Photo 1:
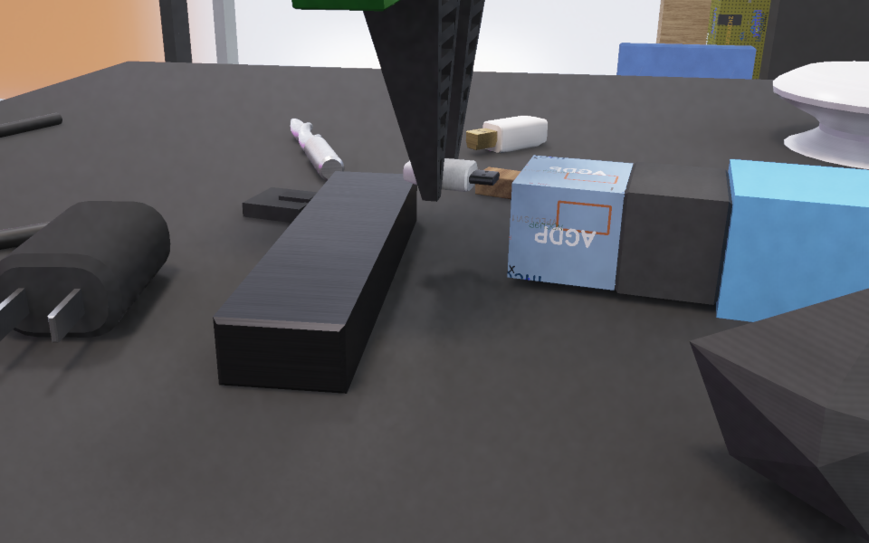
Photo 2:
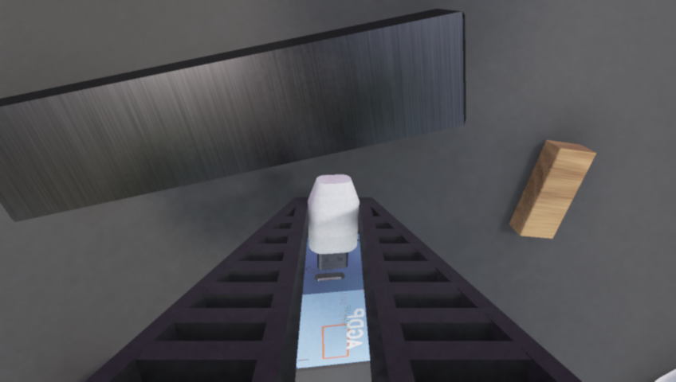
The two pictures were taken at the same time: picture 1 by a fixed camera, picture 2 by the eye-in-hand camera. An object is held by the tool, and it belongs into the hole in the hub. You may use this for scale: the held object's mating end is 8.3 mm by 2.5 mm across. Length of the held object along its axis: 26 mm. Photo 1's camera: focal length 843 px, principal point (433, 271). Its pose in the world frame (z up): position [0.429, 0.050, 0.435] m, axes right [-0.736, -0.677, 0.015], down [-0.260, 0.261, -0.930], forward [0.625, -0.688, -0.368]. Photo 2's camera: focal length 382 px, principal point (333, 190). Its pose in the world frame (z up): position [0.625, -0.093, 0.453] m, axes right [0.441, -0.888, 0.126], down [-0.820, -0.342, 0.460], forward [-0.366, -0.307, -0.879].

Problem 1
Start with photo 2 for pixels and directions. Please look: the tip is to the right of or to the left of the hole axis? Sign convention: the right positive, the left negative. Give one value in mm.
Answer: 0.8

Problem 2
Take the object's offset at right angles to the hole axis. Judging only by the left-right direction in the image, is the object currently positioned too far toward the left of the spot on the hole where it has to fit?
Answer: No

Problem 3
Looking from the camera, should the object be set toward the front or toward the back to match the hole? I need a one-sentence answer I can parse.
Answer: It should be set toward the back.

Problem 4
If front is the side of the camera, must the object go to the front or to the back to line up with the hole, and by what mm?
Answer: To the back, 4.0 mm.

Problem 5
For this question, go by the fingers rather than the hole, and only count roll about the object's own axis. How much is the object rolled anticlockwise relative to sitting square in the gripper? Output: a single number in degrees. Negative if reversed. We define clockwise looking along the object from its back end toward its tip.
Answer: 7

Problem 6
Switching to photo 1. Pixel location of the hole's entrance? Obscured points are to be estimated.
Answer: (519, 195)

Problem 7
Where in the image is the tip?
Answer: (496, 178)

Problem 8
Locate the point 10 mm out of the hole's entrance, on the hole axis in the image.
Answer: (484, 191)

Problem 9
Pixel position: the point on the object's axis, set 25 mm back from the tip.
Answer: (411, 170)

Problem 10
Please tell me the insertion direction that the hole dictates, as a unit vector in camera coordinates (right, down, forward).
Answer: [0.96, 0.12, -0.26]

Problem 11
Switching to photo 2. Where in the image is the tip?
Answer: (332, 266)

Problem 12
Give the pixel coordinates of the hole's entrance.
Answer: (329, 276)

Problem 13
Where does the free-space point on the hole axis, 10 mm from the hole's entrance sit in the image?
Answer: (329, 248)

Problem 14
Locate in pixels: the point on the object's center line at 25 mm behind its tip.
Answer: (333, 183)

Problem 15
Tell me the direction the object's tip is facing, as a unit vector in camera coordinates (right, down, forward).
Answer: [-0.01, 0.89, 0.46]

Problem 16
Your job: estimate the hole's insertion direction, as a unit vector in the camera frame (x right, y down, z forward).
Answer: [0.00, 0.89, 0.46]

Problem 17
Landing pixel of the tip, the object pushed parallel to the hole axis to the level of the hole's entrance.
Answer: (332, 285)

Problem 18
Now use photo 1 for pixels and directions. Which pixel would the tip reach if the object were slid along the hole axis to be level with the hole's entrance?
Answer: (520, 180)
